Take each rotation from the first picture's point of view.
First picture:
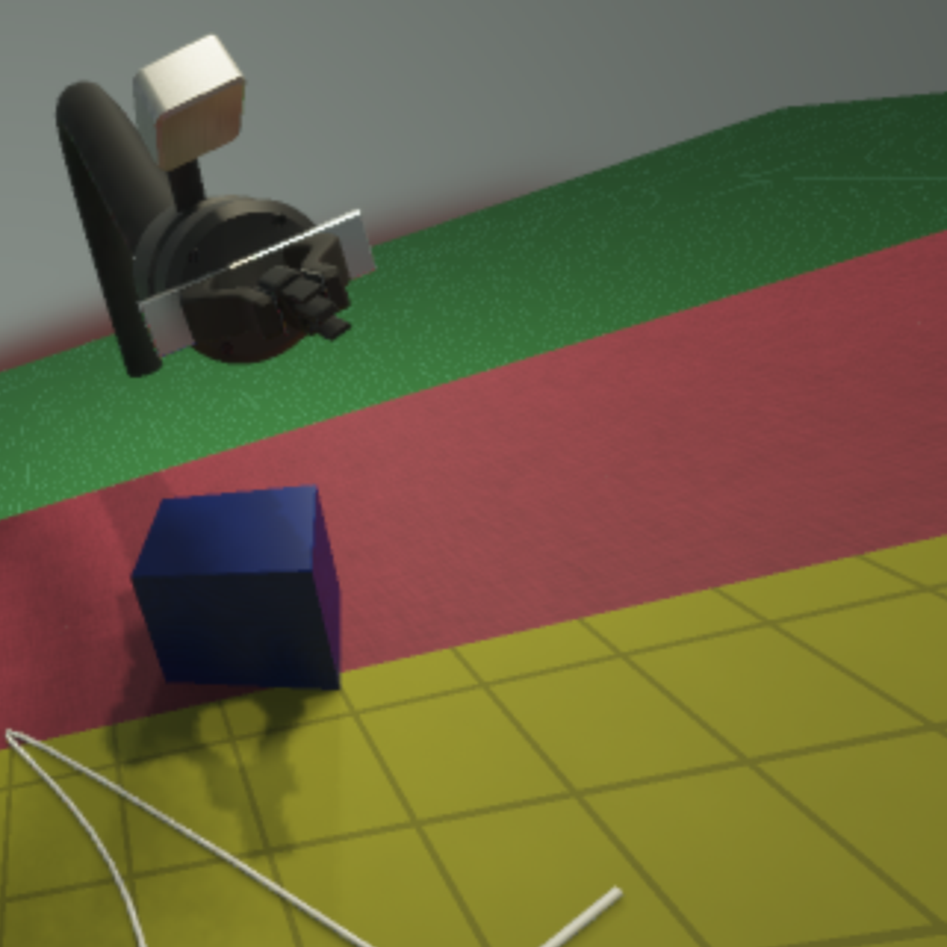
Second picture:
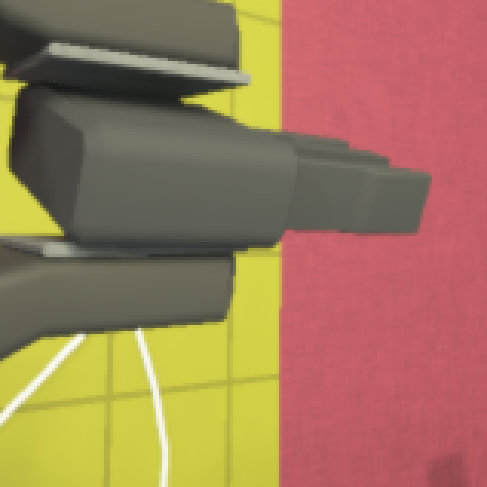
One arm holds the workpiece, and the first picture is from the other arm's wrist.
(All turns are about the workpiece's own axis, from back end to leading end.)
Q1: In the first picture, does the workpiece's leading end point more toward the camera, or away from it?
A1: toward

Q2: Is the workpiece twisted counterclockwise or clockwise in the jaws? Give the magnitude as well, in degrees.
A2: counterclockwise, 18 degrees
